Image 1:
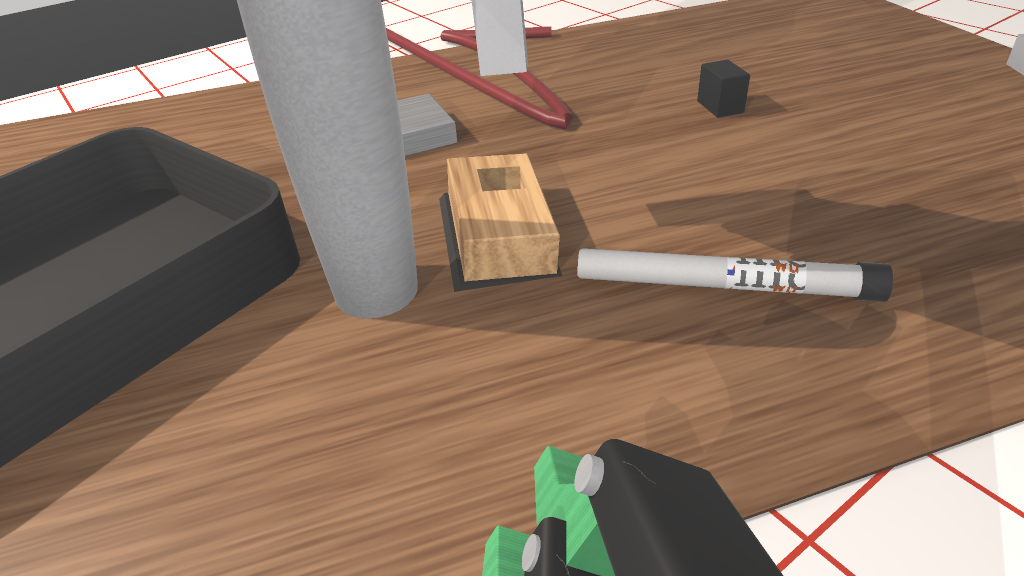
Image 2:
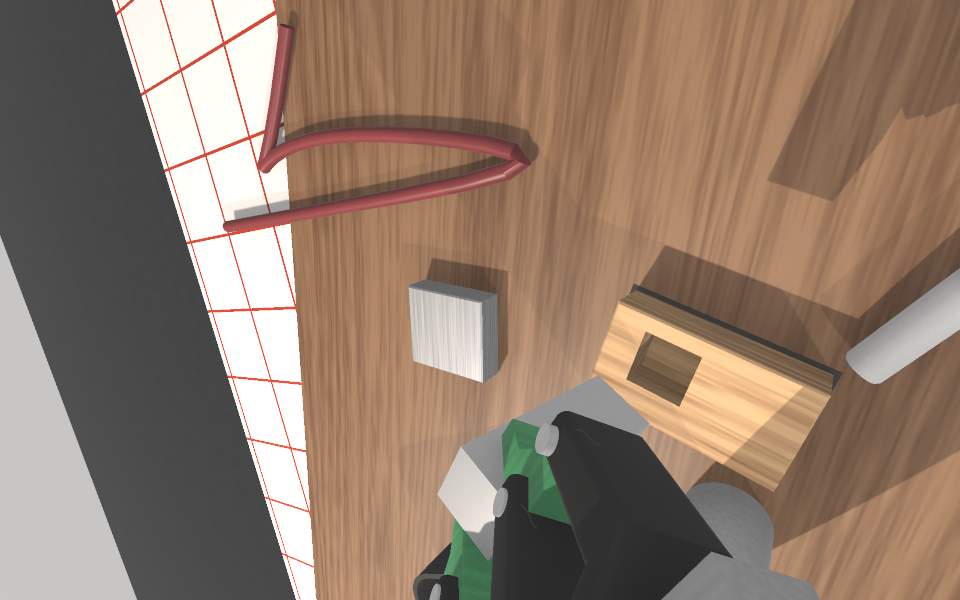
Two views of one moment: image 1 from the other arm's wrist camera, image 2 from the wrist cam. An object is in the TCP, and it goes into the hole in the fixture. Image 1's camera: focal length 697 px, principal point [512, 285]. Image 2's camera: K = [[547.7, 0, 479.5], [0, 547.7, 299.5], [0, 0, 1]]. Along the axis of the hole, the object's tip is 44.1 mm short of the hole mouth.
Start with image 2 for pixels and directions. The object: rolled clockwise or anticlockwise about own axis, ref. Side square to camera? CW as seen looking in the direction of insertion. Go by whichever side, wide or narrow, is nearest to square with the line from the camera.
Anticlockwise
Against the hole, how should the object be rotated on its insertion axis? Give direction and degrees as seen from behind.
Anticlockwise 12°
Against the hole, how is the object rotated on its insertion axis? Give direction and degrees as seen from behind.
Clockwise 12°
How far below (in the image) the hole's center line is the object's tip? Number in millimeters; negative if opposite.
-1.1
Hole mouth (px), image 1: [501, 178]
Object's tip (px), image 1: [504, 69]
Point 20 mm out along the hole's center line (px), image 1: [502, 132]
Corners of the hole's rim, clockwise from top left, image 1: [476, 169], [520, 166], [528, 188], [482, 191]
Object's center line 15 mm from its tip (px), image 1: [500, 25]
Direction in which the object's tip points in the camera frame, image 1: [0.10, 0.88, 0.47]
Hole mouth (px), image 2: [662, 368]
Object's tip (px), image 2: [607, 420]
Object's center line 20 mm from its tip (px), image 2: [557, 452]
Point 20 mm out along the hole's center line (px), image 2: [641, 391]
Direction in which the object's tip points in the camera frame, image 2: [0.72, -0.21, 0.67]
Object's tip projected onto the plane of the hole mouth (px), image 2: [660, 365]
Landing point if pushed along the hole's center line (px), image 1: [503, 177]
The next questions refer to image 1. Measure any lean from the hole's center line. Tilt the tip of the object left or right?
Left
